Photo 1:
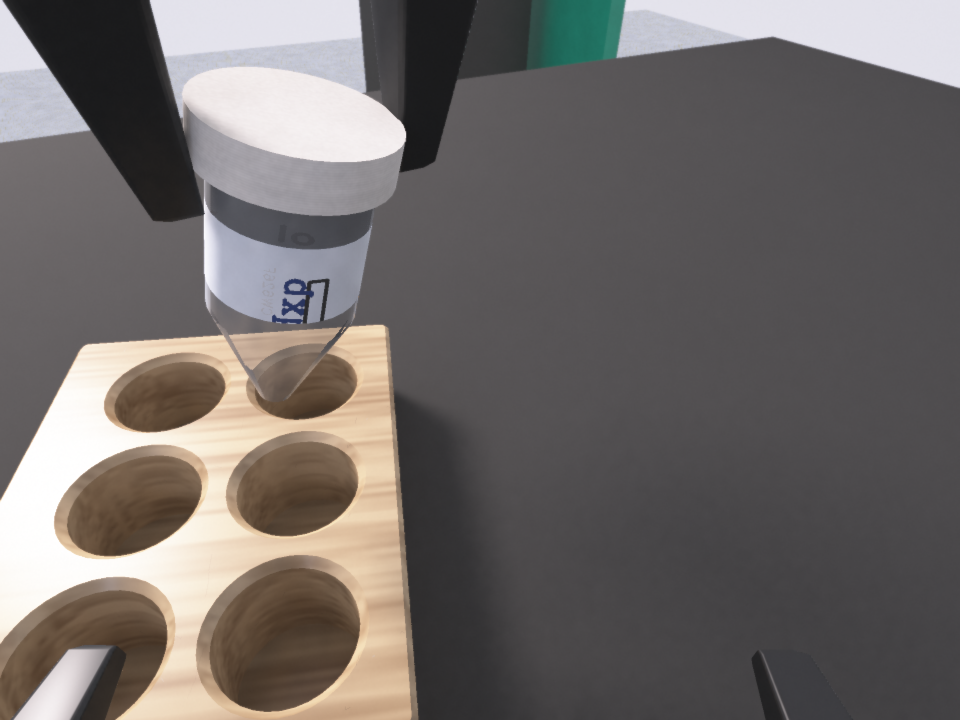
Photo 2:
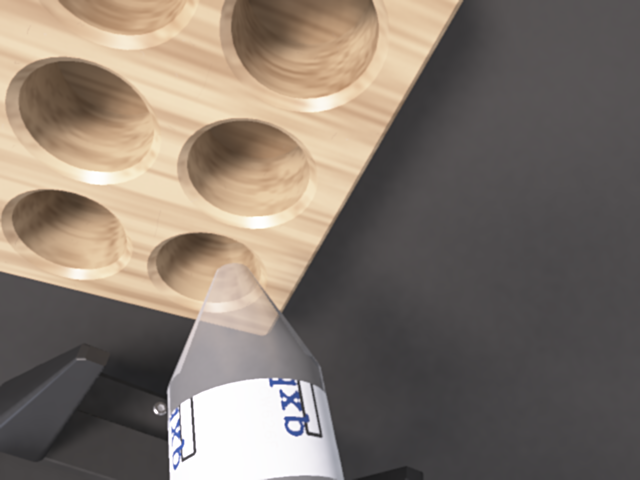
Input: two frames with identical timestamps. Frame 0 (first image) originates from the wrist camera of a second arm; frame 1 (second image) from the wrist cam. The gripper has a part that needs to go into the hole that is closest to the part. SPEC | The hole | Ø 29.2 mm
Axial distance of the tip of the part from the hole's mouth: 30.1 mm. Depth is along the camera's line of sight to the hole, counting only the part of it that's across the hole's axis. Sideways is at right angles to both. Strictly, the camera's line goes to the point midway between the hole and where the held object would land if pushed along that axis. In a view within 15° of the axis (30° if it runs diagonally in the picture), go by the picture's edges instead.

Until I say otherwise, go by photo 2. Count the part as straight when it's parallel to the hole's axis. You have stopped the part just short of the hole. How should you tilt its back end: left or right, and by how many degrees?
Left, 13°
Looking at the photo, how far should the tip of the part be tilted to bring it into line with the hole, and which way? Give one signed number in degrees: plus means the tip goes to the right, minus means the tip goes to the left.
13°
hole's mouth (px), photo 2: [247, 177]
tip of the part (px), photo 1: [275, 390]
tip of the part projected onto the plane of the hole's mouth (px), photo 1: [297, 480]
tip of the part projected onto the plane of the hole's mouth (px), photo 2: [247, 178]
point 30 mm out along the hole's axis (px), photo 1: [275, 390]
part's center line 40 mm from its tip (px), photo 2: [257, 475]
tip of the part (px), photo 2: [232, 273]
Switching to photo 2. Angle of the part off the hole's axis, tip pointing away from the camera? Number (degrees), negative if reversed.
-5
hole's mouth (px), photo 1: [297, 480]
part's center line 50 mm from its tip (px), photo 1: [294, 174]
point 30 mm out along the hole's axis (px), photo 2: [232, 272]
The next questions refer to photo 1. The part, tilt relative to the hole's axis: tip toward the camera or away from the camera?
away
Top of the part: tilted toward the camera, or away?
Toward
